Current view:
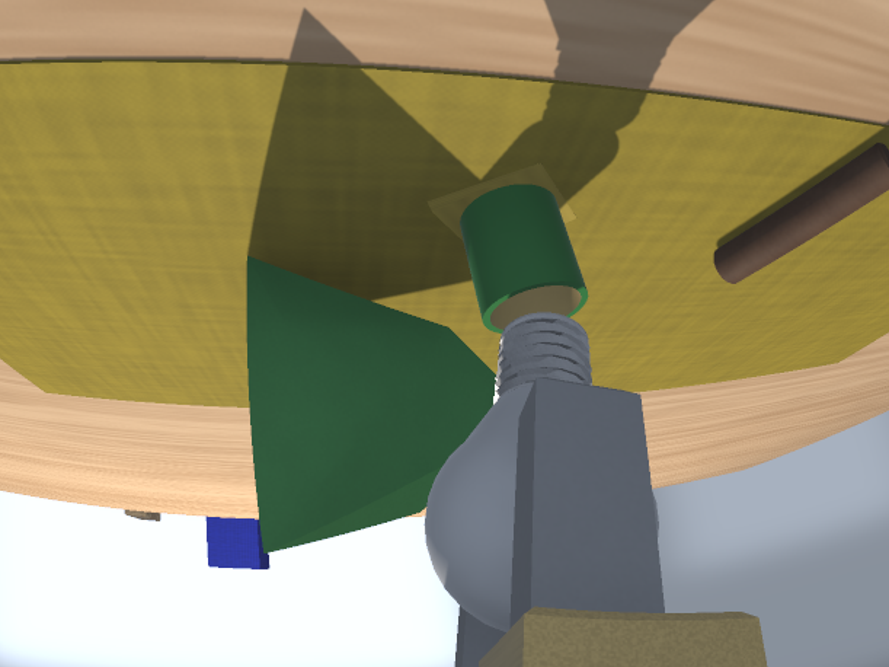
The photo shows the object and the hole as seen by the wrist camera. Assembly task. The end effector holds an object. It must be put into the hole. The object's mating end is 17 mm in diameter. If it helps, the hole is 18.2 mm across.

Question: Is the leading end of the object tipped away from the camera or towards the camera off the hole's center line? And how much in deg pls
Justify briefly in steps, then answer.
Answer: If it were straight, the object would be seen about 69° from end-on
It's seen about 47° from end-on
Its tail end leans 69 - 47 = 22° towards the camera, so its leading end points away from the camera
Final answer: Away, 22 deg
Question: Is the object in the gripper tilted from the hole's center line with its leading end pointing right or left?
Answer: Right
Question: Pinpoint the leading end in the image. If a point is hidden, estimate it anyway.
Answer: (544, 341)
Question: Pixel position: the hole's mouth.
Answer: (535, 309)
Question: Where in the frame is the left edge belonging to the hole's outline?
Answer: (490, 322)
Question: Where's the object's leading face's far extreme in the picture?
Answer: (548, 368)
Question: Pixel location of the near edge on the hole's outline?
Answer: (530, 289)
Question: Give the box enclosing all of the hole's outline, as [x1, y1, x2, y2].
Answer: [490, 285, 580, 331]
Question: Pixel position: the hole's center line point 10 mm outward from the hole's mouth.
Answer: (549, 356)
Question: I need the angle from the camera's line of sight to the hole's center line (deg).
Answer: 66 deg
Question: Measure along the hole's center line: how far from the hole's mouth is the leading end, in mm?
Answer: 7.5 mm
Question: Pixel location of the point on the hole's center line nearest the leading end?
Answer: (546, 344)
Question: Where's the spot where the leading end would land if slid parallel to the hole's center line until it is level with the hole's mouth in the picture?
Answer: (533, 306)
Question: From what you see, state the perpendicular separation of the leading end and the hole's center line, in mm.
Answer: 1.7 mm
